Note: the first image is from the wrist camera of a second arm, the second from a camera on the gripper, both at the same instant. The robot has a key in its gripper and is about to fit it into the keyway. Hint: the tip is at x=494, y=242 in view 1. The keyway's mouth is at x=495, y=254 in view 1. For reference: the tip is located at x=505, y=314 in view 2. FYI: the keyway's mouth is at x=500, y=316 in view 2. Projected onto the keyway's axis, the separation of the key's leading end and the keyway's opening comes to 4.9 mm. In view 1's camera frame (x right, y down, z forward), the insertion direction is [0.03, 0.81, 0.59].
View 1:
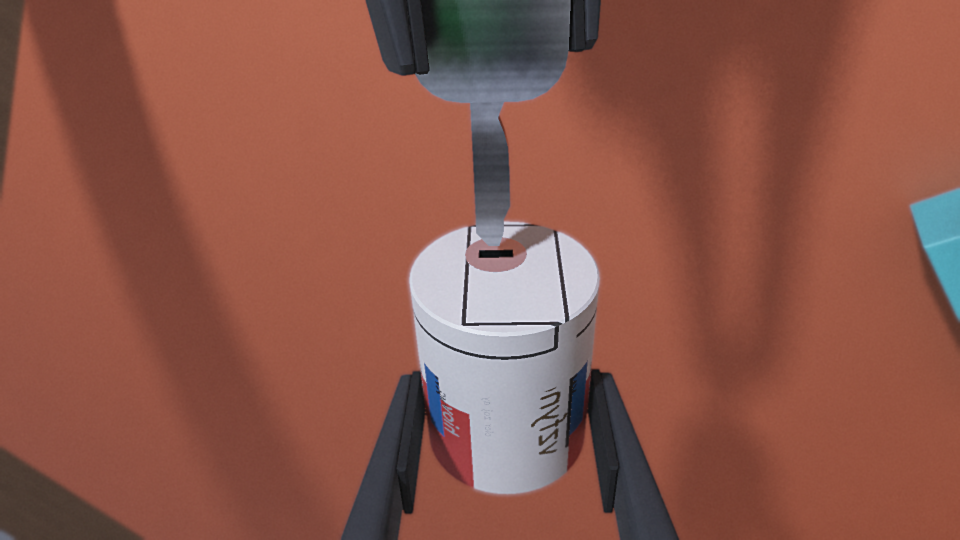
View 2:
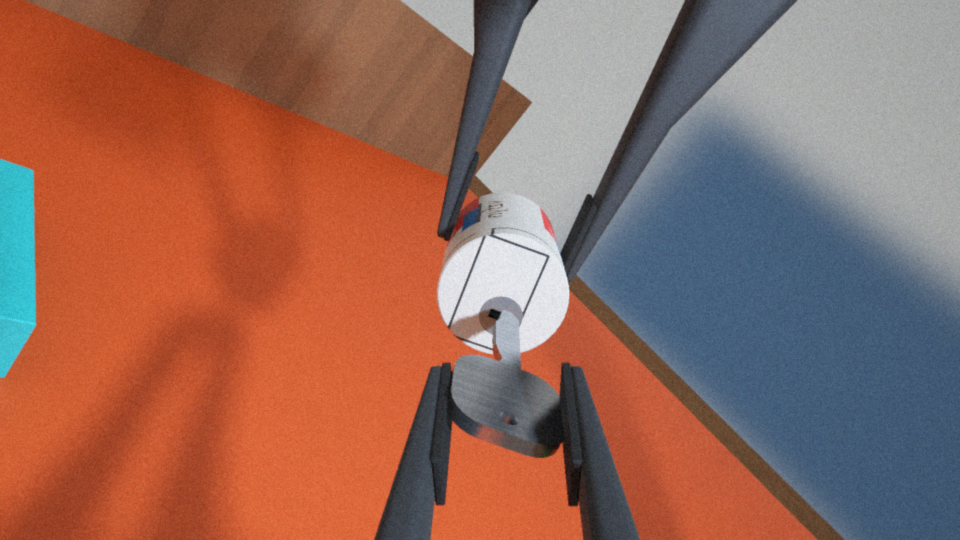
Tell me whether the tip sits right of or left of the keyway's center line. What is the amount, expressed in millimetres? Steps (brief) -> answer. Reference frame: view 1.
Tip at x=494, y=242, keyway at x=495, y=254
Gap along the axis ≈ 4.9 mm
Pushed straight in, it lands at x=494, y=262
Its miss has a component of 1.4 px left
Scale that way ≈ 4.84 px/mm
Offset = 1.4 / 4.84 = 0.3 mm
=> left, 0.3 mm
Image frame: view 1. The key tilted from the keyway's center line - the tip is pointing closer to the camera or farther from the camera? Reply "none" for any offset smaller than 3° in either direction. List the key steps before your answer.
If it were straight, the key would be seen about 56° from end-on
It's seen about 58° from end-on
Its tail end leans 58 - 56 = 2° farther from the camera, so its tip points closer to the camera
=> none
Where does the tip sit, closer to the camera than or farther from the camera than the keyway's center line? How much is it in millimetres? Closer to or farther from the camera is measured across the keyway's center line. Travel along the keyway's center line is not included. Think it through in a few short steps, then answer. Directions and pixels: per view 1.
View 1: tip at x=494, y=242, keyway at x=495, y=254
View 2: tip at x=505, y=314, keyway at x=500, y=316
Let g be the gap along the axis, d the offset away from view 1's camera, and s the offset to the right in view 1
s ≈ -0.3 mm
In view 1 it looks 2.3 mm out along the axis: 0.82 g + 0.57 d = 2.3
In view 2 it looks -0.5 mm out along the axis: 0.42 g + 0.85 d - 0.32 s = -0.5
Solving: g = 5.0 mm, d = -3.2 mm
=> closer, 3.2 mm
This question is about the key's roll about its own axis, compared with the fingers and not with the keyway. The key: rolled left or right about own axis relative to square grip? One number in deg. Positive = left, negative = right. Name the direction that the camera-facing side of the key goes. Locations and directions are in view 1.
23
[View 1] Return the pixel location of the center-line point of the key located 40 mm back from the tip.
x=488, y=36
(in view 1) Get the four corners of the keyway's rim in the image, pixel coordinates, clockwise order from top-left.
x=478, y=250, x=513, y=249, x=513, y=257, x=478, y=258
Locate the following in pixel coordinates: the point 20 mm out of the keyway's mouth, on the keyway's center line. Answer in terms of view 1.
x=493, y=167
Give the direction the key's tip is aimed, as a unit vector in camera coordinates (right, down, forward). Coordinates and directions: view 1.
[0.03, 0.83, 0.56]
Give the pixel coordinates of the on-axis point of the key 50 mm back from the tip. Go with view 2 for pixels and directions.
x=506, y=423
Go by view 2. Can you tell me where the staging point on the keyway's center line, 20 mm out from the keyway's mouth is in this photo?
x=501, y=348
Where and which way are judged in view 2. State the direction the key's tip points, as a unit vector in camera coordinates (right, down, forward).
[0.03, -0.39, 0.92]
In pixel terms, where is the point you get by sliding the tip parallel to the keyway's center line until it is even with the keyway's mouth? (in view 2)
x=505, y=307
